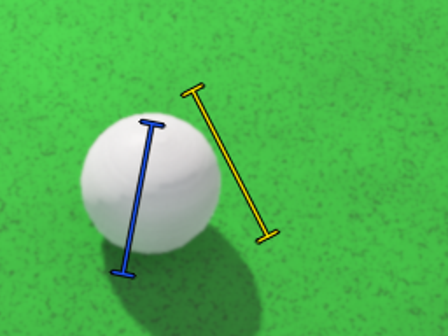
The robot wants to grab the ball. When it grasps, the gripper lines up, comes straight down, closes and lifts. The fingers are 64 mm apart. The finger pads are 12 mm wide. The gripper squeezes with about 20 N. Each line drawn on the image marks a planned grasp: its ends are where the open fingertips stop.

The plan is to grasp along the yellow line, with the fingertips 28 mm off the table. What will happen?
A finger catches its edge, and pushes it aside.
